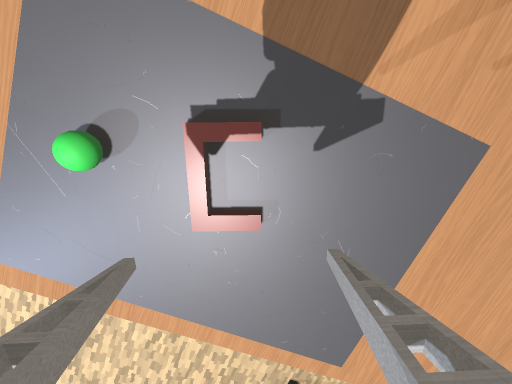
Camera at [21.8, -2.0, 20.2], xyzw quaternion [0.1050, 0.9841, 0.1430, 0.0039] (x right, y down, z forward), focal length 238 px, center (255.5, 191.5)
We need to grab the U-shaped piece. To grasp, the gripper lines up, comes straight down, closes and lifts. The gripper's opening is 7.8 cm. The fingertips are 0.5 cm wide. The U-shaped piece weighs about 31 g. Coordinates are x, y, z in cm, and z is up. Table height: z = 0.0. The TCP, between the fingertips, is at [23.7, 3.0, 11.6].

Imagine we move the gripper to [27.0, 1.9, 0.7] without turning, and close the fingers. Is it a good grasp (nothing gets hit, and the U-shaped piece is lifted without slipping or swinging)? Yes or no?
Yes

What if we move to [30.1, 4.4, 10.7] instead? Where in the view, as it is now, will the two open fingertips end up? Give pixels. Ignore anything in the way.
[24, 303] and [191, 296]

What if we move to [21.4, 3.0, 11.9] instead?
[187, 255] and [385, 246]

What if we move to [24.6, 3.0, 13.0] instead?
[90, 291] and [312, 281]

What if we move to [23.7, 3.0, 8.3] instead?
[164, 227] and [307, 221]
